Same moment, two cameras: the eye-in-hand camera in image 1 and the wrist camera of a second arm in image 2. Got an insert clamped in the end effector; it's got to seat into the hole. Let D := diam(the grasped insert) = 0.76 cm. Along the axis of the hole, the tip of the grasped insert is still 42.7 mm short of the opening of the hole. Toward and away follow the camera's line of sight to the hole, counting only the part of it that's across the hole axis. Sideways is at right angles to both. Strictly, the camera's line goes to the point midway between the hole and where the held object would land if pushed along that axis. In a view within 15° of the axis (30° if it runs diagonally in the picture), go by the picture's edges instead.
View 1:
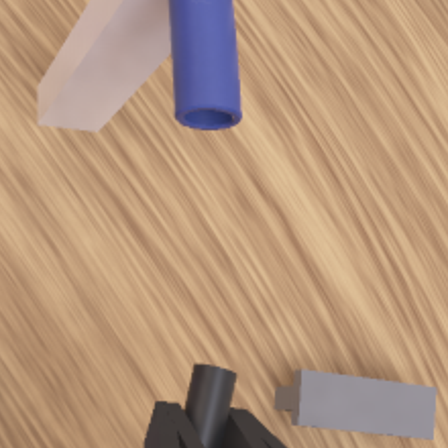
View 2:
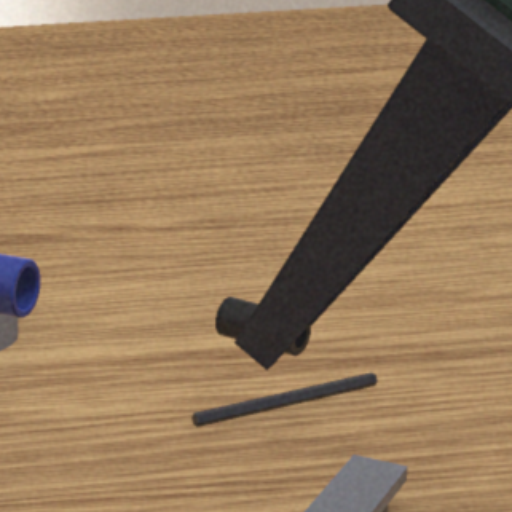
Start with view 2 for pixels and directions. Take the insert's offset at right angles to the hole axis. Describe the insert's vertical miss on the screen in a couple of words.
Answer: Too far up

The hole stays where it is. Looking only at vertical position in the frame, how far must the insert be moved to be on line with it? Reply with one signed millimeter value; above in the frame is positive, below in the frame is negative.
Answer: -1.6 mm

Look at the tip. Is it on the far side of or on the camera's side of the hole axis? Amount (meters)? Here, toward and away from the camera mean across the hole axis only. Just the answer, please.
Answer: Far side, 0.0003 m

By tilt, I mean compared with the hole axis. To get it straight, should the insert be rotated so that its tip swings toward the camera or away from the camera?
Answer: Toward the camera
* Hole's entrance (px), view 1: (208, 119)
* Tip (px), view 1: (215, 369)
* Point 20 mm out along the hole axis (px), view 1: (210, 232)
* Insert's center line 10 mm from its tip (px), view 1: (202, 429)
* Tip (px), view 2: (226, 316)
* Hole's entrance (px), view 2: (27, 288)
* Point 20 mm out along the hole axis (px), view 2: (116, 304)
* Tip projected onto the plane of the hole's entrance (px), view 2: (29, 281)
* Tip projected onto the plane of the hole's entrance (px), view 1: (216, 117)
